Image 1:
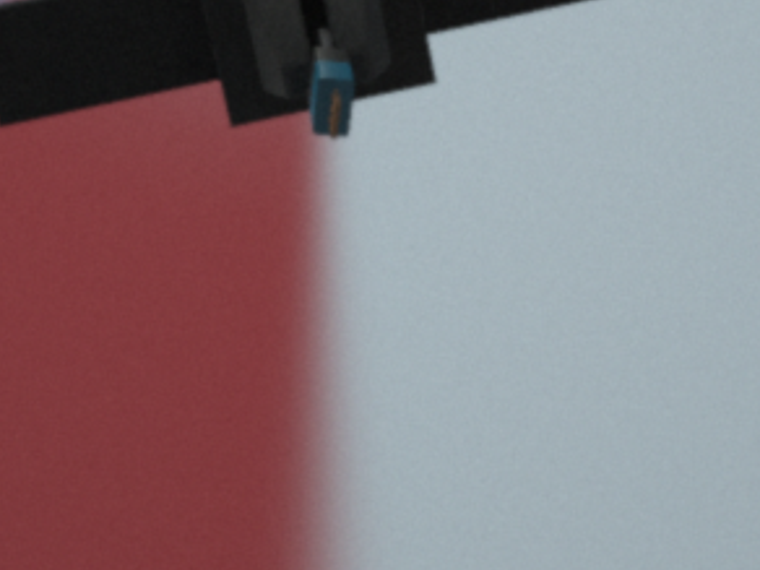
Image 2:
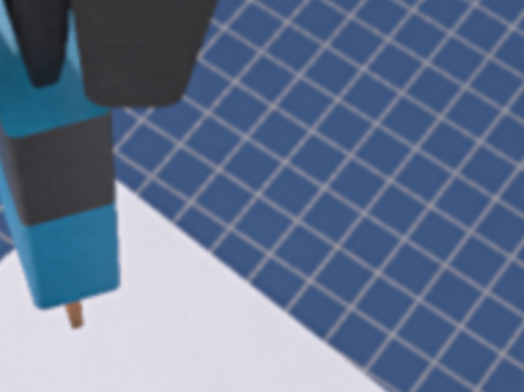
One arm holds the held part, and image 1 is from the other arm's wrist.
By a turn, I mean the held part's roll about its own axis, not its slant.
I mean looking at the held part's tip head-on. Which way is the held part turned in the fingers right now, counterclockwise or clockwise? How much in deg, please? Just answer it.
18.0° clockwise
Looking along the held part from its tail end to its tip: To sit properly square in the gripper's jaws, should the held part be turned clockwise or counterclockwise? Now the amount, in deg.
18.0° clockwise
